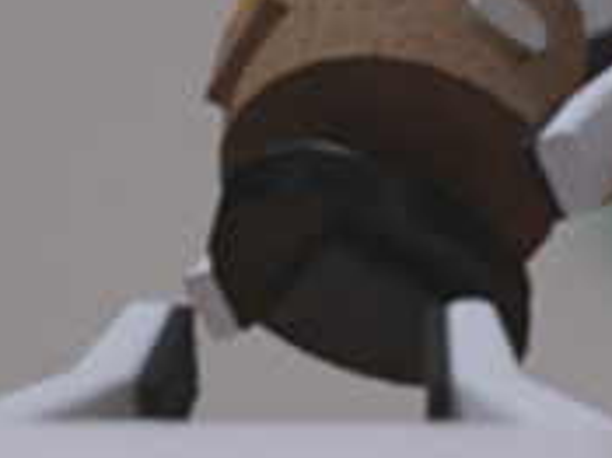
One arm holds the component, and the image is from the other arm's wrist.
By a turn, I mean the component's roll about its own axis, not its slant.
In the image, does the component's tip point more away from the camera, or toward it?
toward
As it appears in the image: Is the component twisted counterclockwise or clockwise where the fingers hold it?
counterclockwise
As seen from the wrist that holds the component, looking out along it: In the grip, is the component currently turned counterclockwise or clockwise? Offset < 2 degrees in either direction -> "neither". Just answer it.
clockwise
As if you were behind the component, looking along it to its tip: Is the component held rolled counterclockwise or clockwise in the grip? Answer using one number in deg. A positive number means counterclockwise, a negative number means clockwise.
-23
